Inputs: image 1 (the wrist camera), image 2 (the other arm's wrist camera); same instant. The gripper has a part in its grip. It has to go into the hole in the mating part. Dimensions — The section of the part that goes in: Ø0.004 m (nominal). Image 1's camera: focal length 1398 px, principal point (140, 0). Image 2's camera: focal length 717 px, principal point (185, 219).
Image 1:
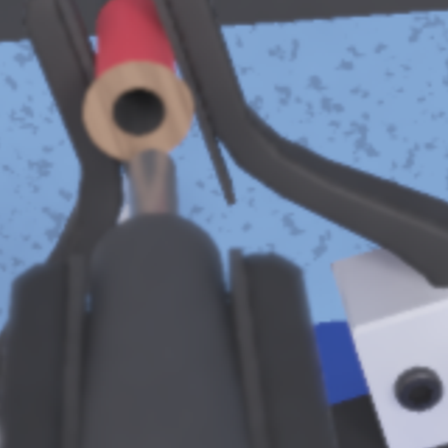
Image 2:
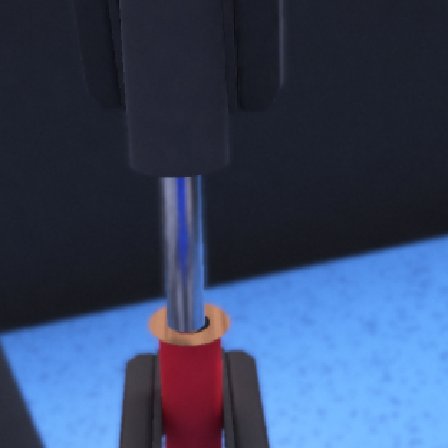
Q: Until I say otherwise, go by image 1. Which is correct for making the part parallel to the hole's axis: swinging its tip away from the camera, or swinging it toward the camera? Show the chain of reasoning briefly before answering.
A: If it were straight, the part would be seen about 27° from end-on
It's seen about 24° from end-on
Its back end leans 27 - 24 = 3° toward the camera, so its tip points away from the camera
Final answer: Toward
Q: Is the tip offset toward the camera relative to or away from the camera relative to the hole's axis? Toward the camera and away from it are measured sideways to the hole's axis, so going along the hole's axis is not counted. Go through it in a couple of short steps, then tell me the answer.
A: Image 1: tip at (152, 168), hole at (138, 111)
Image 2: tip at (186, 327), hole at (189, 322)
Let g be the gap along the axis, d the offset away from image 1's camera, and s the offset to the right in image 1
s ≈ 0.7 mm
In image 1 it looks 4.7 mm out along the axis: 0.42 g + 0.91 d - 0.01 s = 4.7
In image 2 it looks -0.5 mm out along the axis: 0.85 g - 0.52 d - 0.13 s = -0.5
Solving: g = 2.1 mm, d = 4.2 mm
Final answer: Away
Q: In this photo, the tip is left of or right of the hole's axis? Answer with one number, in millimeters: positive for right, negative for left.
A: 0.7
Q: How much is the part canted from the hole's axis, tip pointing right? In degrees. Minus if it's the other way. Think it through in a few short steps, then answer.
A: Tip at (152, 168)
30 mm back along its center line: (161, 366)
If it were straight, that would be at (171, 387)
The difference has a component of 8.7 px left
At about 15.98 px/mm, that's 8.7 / 15.98 = 0.5 mm
Its back end leans asin(0.5 / 30) = 1° that way, so its tip points right
Final answer: 1
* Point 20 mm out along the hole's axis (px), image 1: (147, 232)
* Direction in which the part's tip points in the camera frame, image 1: [-0.01, -0.30, 0.95]
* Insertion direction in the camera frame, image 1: [-0.03, -0.35, 0.94]
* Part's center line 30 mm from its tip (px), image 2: (174, 34)
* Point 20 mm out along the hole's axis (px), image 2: (183, 152)
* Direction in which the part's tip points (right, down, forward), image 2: [0.04, 0.93, 0.36]
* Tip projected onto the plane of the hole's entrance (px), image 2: (187, 344)
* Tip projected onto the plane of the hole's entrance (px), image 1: (151, 156)
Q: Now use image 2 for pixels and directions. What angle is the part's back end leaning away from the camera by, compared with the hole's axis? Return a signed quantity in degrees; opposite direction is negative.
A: 3
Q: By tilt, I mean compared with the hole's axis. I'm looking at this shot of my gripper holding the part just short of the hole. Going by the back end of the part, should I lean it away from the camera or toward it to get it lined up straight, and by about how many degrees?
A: Toward the camera, 3°
